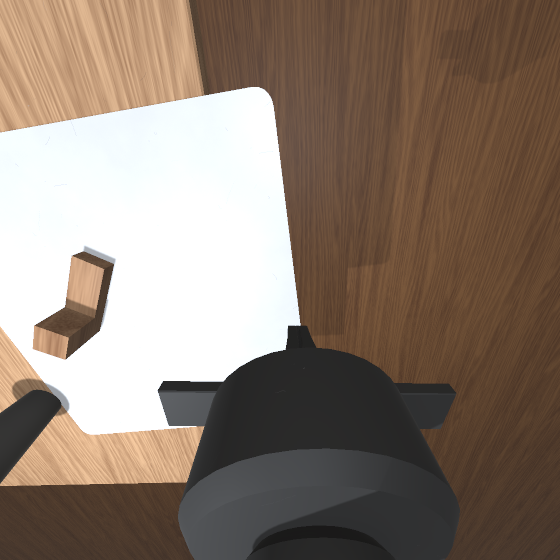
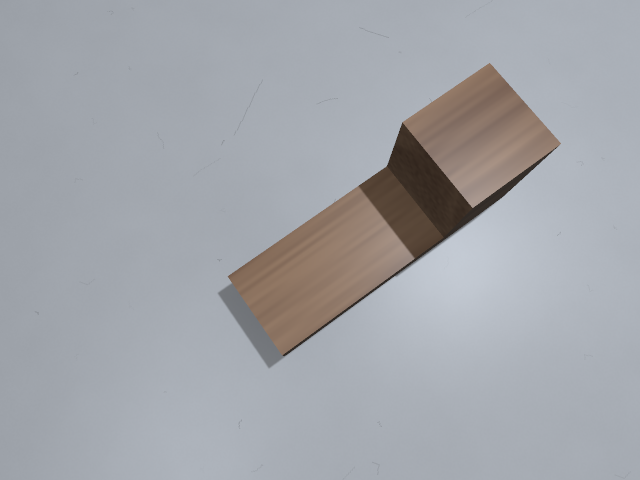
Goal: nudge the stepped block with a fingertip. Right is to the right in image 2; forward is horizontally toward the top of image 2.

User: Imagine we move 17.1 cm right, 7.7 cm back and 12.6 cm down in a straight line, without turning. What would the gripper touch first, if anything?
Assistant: Nothing
